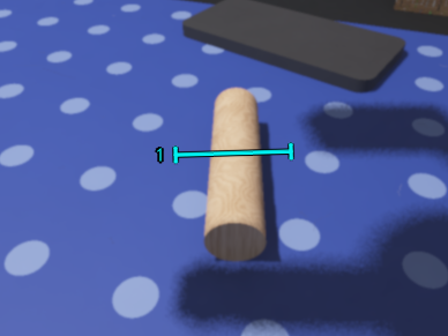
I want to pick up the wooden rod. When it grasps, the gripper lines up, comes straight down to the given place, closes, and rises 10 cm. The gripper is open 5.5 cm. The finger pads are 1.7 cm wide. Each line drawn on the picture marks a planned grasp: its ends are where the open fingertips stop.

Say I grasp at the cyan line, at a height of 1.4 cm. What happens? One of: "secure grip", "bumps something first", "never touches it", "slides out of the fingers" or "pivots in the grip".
secure grip
